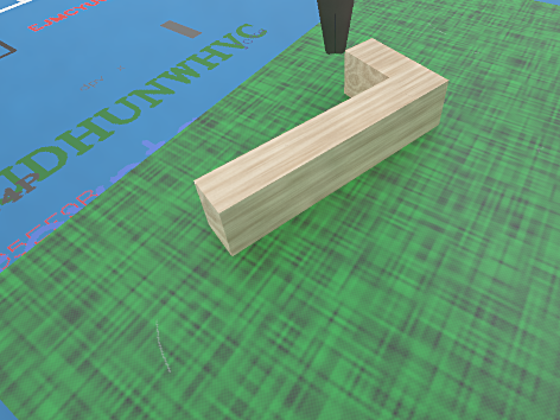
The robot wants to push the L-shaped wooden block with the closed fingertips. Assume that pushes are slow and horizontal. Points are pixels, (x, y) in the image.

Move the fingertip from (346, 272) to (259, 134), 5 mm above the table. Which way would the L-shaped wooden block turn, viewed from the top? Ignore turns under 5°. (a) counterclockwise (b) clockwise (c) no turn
b

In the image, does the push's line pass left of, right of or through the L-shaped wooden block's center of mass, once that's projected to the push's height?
Left of it

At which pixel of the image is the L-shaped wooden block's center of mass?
(346, 131)

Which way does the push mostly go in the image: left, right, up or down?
up
